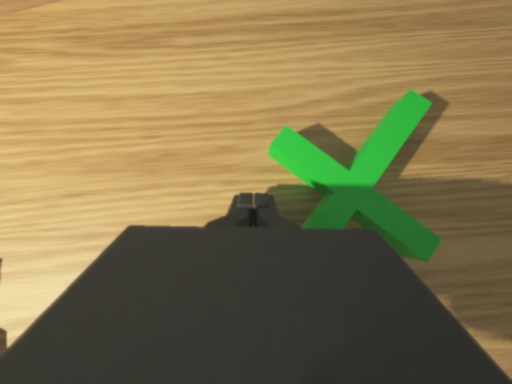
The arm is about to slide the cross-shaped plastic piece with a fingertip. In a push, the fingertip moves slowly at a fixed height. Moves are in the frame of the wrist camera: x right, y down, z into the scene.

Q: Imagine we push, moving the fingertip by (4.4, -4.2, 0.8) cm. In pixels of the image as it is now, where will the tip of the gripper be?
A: (322, 145)

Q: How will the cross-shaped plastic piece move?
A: It slides, and turns clockwise by about 25° (seen from above).
